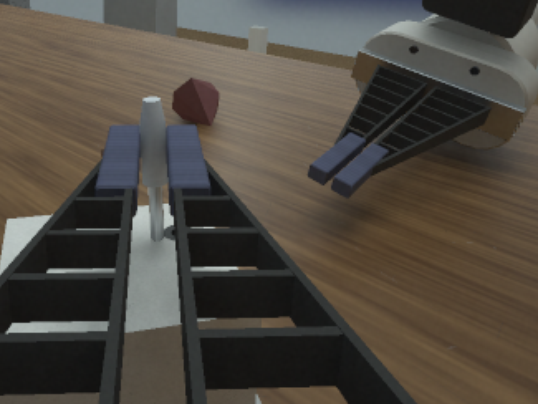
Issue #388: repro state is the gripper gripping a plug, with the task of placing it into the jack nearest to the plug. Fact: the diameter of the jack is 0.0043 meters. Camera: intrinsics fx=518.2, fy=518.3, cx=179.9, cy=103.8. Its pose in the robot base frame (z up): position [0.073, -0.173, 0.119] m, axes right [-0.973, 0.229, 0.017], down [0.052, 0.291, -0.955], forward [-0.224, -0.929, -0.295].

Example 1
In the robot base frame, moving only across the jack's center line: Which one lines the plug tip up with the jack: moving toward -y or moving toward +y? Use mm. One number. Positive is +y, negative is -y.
-2
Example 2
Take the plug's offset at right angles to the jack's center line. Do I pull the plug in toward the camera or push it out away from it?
Push it out away from the camera, 4 mm.
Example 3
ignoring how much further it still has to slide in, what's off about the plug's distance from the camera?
it's too close
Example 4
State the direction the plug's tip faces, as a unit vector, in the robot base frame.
[-0.04, 0.00, -1.00]
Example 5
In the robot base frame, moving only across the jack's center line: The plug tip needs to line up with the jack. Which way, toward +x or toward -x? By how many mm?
-x, 7 mm
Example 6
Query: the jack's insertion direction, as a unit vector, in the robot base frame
[0.00, 0.00, -1.00]
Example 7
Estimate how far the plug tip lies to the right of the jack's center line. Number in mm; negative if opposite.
-6
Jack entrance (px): (178, 232)
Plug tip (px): (157, 238)
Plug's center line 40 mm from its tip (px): (151, 106)
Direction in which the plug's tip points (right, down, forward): [0.03, 0.95, 0.30]
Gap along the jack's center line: 0 mm
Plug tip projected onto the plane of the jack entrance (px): (157, 239)
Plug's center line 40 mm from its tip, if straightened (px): (158, 105)
